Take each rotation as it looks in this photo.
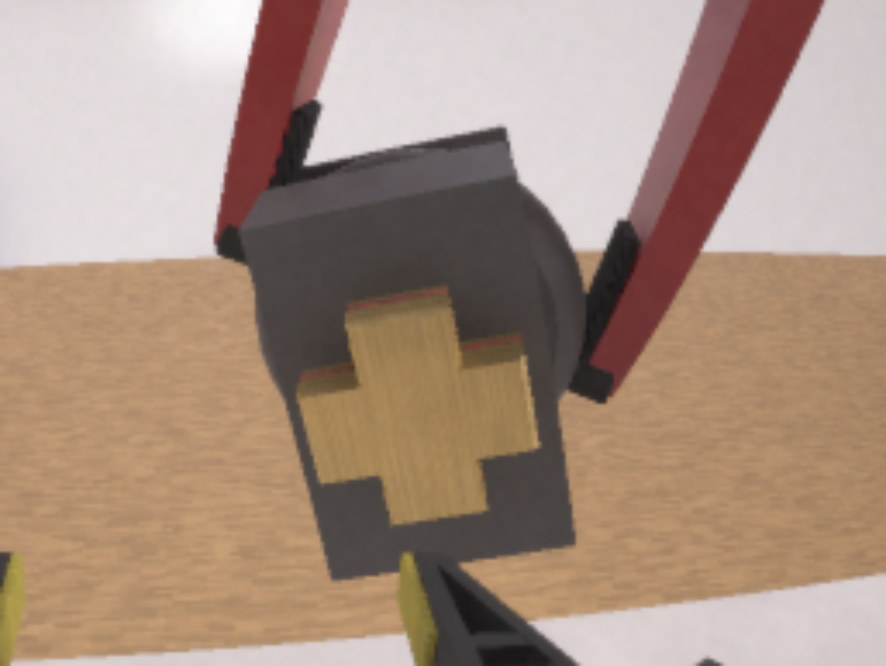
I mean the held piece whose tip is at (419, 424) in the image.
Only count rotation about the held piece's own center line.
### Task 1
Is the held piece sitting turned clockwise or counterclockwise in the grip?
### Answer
Counterclockwise
